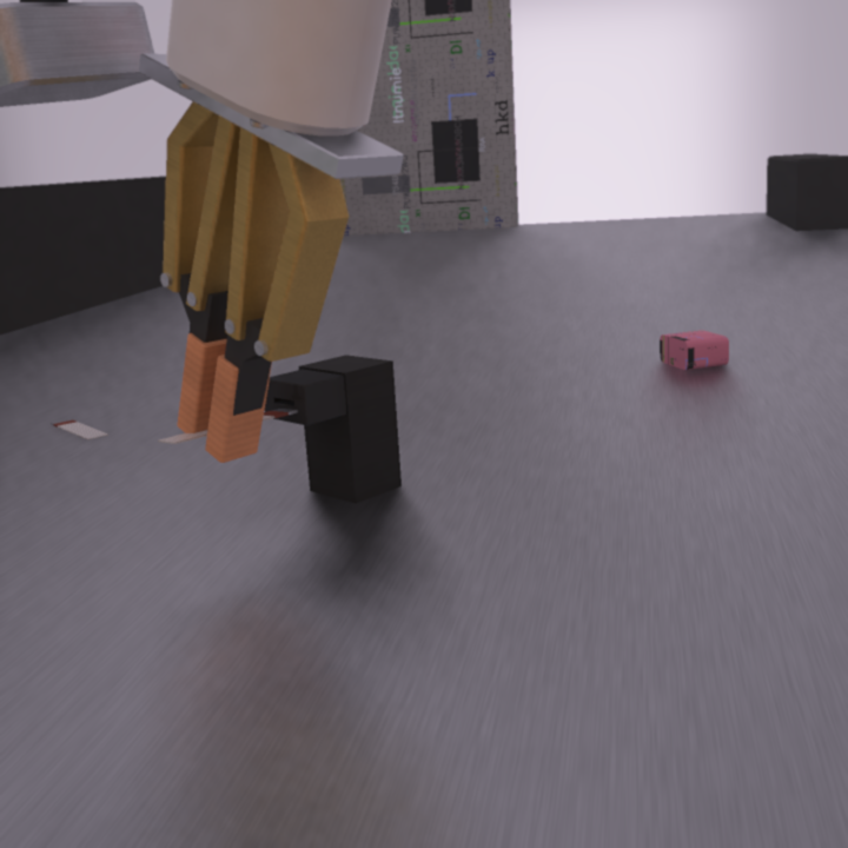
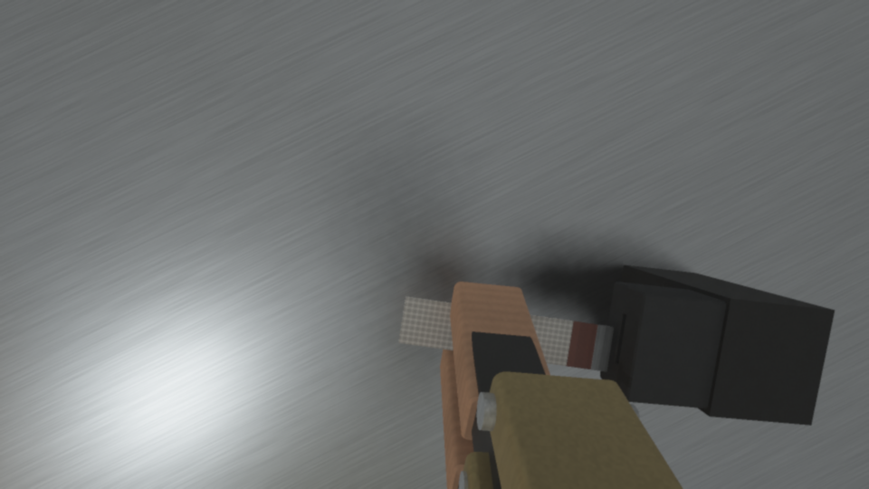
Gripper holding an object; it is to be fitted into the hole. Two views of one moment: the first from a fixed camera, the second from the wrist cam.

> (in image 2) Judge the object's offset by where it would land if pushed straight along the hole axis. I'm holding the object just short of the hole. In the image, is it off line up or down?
down
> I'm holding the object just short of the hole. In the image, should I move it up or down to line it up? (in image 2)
up
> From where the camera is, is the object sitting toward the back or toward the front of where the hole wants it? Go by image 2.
back
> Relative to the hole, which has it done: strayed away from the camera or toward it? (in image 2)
away
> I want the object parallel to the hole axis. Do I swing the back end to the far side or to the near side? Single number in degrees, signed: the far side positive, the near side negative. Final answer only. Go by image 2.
0.5
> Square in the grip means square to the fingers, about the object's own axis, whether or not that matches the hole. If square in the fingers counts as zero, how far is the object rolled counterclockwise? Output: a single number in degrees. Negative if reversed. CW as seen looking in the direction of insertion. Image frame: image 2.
26.8
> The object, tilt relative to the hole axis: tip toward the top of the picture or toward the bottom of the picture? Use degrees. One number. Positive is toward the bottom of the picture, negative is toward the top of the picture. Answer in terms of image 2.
2.4
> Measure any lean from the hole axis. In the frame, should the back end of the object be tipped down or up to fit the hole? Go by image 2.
down
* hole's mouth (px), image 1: [283, 402]
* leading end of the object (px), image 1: [288, 410]
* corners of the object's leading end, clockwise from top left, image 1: [279, 408], [297, 409], [297, 412], [280, 411]
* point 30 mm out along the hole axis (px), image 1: [215, 420]
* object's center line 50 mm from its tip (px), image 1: [166, 442]
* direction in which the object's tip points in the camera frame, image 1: [0.72, -0.22, 0.66]
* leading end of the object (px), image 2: [609, 349]
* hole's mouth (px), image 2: [619, 338]
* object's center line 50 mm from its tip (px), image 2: [402, 319]
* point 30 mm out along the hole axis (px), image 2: [494, 326]
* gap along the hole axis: 0.08 cm
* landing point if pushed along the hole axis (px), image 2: [612, 349]
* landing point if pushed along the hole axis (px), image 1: [290, 409]
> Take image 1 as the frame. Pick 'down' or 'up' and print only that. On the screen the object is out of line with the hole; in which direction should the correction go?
up
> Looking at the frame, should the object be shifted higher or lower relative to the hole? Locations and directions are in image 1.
Higher
